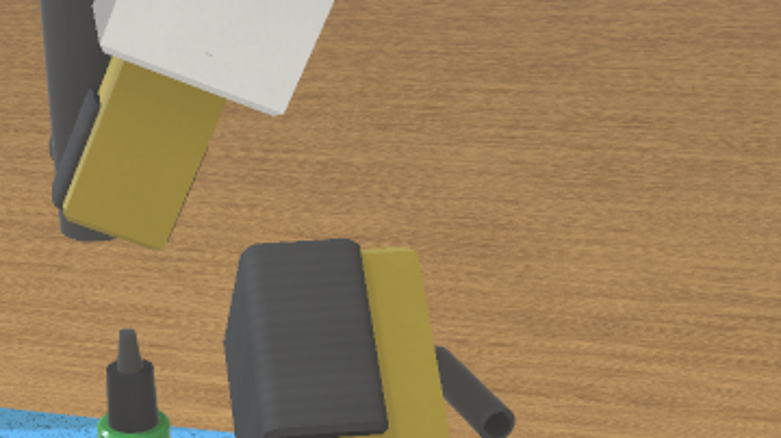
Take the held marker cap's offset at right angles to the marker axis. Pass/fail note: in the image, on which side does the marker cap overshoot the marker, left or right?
Left
